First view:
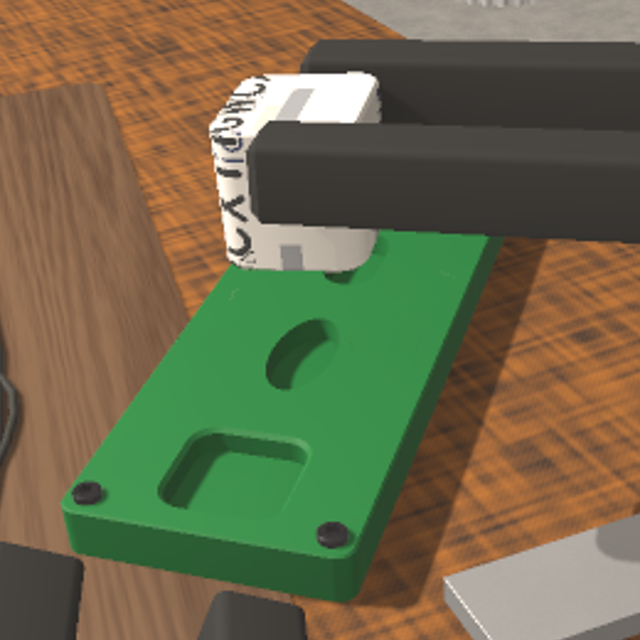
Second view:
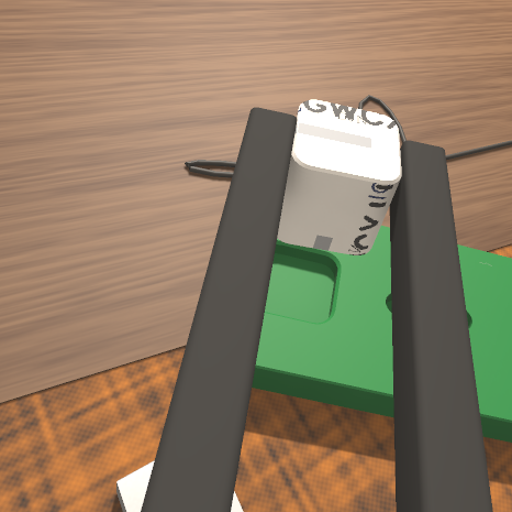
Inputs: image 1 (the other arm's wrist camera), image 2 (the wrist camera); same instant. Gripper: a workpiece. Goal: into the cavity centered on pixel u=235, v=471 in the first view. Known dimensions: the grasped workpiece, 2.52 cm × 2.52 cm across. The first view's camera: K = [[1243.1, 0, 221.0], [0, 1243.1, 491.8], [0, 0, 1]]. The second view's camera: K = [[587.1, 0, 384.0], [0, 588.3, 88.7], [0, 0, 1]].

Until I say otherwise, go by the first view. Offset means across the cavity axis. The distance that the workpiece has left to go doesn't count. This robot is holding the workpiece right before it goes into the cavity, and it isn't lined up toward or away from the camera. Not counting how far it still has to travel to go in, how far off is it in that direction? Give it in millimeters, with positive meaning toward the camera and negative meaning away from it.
+8.6 mm

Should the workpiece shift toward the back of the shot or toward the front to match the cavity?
Toward the back

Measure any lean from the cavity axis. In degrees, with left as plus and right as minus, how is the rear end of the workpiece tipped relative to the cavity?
+2°

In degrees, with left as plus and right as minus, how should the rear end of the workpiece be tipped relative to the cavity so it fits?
-2°

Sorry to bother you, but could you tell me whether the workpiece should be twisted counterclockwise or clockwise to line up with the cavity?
Clockwise

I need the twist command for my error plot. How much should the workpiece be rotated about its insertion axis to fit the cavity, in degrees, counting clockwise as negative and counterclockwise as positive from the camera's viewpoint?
-4°

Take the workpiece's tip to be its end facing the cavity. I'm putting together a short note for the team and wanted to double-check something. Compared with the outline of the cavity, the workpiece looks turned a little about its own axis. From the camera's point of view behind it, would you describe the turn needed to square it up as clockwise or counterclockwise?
Clockwise

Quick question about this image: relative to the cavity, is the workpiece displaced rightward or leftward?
It's displaced rightward.

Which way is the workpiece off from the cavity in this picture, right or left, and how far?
Right, 18.5 mm

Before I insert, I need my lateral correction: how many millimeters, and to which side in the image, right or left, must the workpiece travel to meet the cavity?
18.5 mm, left
